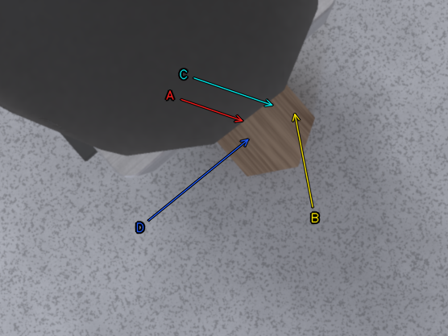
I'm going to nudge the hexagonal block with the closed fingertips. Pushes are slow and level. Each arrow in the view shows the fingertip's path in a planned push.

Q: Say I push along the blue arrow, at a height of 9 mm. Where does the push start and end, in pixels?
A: From [148, 220] to [247, 139]

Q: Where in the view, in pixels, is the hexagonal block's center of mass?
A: [264, 127]

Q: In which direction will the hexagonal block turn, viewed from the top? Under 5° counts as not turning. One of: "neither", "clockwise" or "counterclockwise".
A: neither
